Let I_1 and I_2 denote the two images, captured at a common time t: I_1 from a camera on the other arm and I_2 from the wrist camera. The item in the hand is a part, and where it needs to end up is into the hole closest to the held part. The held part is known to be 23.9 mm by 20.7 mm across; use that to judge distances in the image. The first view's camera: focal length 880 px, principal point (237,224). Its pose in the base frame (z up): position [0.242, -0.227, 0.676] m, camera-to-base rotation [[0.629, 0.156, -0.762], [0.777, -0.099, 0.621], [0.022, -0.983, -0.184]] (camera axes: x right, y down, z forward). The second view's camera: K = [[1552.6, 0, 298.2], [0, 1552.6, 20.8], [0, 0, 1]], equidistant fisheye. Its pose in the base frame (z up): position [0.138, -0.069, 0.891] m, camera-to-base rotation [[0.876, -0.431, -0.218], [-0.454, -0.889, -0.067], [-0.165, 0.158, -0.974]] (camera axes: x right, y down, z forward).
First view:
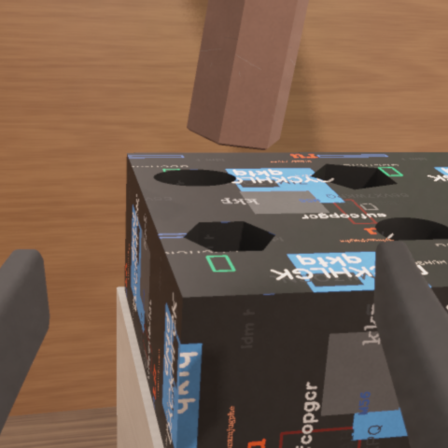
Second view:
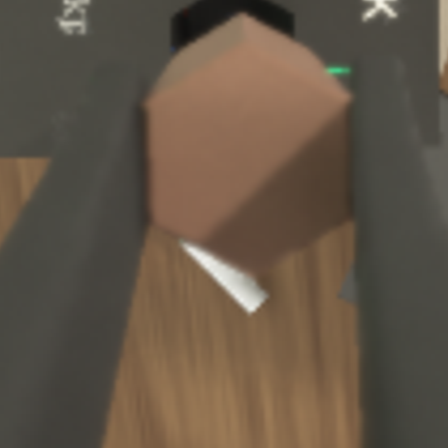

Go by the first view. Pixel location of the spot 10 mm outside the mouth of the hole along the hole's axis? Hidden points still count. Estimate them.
(232,199)

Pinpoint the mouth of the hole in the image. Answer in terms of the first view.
(229,235)

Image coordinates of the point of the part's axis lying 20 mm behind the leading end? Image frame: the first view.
(248,55)

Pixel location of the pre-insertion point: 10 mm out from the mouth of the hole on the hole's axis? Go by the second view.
(231,60)

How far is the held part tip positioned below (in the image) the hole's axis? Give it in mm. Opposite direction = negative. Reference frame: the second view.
1

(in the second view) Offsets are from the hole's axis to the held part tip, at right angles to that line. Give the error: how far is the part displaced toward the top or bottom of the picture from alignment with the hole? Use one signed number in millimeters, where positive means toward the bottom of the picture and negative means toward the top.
+1 mm

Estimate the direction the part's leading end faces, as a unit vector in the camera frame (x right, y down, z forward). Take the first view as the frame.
[-0.18, 0.92, 0.35]

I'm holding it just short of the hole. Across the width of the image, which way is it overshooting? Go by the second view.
To the right.

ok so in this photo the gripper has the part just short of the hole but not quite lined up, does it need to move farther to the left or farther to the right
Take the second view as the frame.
farther to the left

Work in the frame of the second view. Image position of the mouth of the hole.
(233,50)

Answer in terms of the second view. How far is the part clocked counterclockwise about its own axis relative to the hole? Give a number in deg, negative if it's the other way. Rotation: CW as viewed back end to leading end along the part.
0.0

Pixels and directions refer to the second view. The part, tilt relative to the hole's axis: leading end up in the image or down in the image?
Down

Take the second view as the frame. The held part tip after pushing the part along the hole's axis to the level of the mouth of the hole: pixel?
(249,57)

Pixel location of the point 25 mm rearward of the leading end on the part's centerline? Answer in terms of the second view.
(245,102)

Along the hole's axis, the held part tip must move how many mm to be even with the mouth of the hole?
28 mm

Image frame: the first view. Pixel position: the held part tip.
(233,135)

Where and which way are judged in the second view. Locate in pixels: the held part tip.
(244,88)

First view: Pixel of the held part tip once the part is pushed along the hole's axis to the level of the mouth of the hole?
(227,239)

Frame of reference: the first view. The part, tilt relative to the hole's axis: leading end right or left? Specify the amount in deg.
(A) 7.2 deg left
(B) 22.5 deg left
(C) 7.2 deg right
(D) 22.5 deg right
A

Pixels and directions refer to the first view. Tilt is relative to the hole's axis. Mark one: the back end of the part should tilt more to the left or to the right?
left
